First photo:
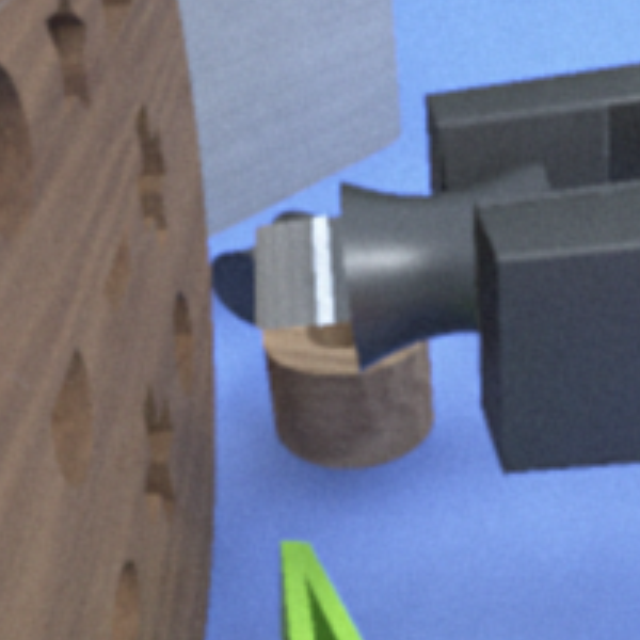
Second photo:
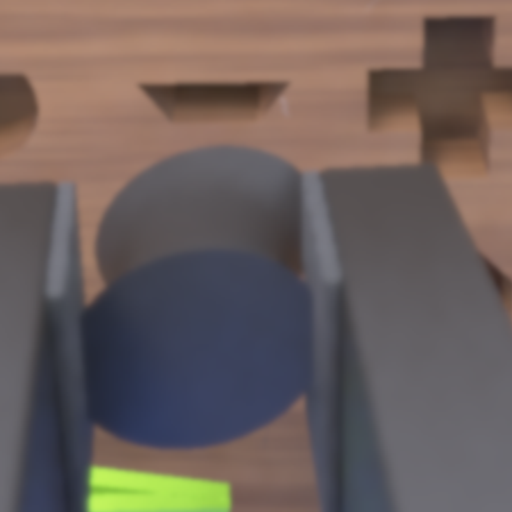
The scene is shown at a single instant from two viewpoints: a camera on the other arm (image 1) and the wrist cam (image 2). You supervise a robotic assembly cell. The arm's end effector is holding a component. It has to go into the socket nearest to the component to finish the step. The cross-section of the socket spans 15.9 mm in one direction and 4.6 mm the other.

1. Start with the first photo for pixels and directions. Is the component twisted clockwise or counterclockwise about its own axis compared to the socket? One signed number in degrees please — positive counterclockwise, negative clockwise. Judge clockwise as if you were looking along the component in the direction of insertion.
26

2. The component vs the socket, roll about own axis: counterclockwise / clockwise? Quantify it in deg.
Counterclockwise, 26 degrees

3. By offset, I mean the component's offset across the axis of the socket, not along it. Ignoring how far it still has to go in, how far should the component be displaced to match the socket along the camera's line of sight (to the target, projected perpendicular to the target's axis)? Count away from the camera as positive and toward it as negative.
-1.7 mm

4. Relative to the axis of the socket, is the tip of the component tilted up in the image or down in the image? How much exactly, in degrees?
Down, 2 degrees
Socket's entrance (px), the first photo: (119, 274)
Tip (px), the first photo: (258, 285)
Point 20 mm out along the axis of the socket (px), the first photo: (308, 258)
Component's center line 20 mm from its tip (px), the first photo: (450, 262)
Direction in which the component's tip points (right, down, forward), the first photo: [-0.98, 0.12, 0.17]
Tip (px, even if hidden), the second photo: (213, 192)
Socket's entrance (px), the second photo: (214, 103)
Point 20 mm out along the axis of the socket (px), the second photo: (205, 191)
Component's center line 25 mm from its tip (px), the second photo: (198, 322)
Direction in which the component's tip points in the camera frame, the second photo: [0.05, -0.39, 0.92]
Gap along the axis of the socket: 14.4 mm
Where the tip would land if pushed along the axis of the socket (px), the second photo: (219, 128)
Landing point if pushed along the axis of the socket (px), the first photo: (125, 296)

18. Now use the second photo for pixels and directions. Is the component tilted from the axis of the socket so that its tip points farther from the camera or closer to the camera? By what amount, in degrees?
Farther, 2 degrees

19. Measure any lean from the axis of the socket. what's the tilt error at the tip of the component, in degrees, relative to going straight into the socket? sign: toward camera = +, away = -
-2°
